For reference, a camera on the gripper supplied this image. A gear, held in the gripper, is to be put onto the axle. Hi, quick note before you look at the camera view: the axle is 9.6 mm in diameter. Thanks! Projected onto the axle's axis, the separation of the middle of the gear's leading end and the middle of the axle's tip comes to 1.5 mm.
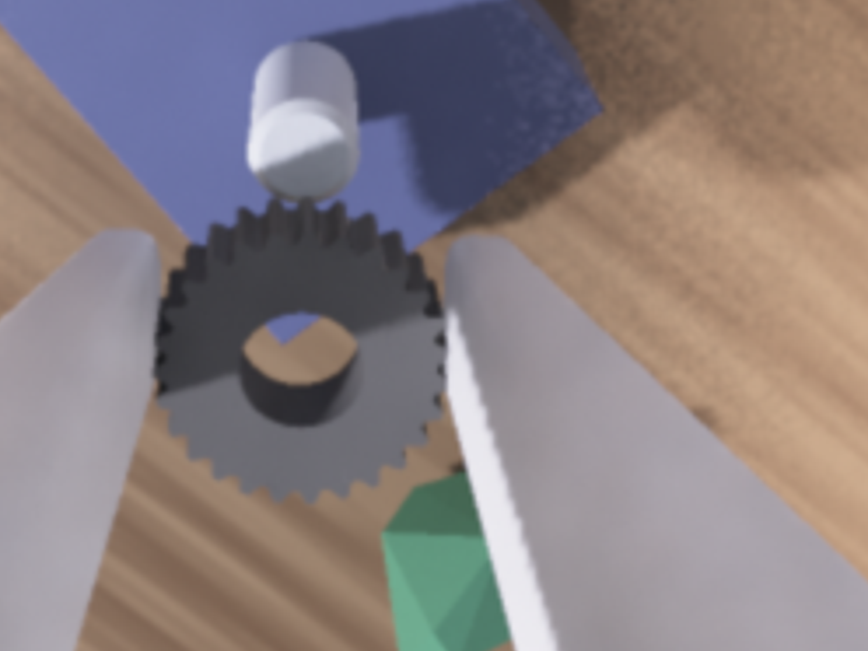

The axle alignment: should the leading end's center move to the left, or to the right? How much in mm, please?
0 mm
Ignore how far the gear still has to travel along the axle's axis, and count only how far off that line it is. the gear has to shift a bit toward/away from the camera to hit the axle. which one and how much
toward, 15 mm
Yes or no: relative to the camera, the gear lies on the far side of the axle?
Yes
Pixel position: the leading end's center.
x=299, y=329
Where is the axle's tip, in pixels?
x=304, y=156
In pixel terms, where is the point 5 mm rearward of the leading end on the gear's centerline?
x=300, y=354
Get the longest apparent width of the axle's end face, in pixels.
89
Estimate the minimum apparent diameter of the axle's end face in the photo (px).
83
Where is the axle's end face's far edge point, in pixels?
x=303, y=197
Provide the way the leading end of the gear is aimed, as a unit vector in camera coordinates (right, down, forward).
[0.02, -0.33, 0.94]
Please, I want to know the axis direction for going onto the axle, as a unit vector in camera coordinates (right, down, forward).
[0.04, -0.32, 0.95]
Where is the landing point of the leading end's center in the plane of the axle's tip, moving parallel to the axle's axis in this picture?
x=299, y=322
